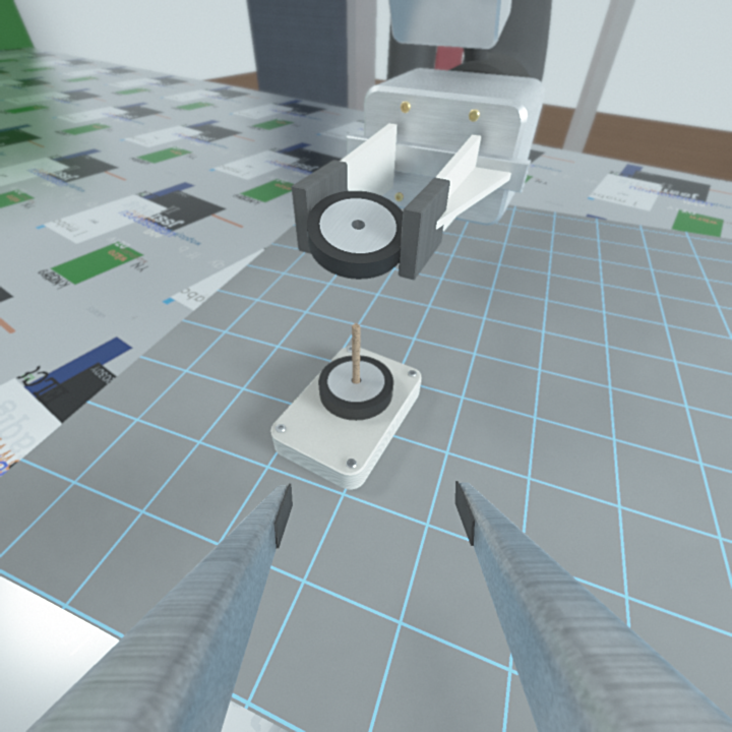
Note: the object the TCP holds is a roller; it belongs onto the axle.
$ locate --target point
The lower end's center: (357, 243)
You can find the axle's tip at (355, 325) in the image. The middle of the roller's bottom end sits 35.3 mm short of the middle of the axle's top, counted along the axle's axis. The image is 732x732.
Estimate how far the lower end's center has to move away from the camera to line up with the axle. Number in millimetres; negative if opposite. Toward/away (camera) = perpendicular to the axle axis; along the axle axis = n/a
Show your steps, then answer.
Lower end at (357, 243), axle at (355, 325)
Gap along the axis ≈ 35.3 mm
Pushed straight on, it lands at (357, 317)
Its miss has a component of 8.3 px away from the camera
Scale that way ≈ 1.4 px/mm
Offset = 8.3 / 1.4 = 5.9 mm
=> -5.9
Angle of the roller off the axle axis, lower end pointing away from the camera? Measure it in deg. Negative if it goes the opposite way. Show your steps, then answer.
If it were straight, the roller would be seen about 63° from end-on
It's seen about 45° from end-on
Its back end leans 63 - 45 = 18° towards the camera, so its lower end points away from the camera
=> 18
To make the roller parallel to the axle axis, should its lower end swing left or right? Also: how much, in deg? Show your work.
Lower end at (357, 243)
10 mm back along its center line: (358, 222)
If it were straight, that would be at (357, 217)
The difference has a component of 1.2 px right
At about 2.75 px/mm, that's 1.2 / 2.75 = 0.4 mm
Its back end leans asin(0.4 / 10) = 2° that way, so its lower end points left
=> right, 2 deg
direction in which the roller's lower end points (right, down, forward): [-0.06, 0.48, 0.88]
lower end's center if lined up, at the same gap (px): (355, 250)
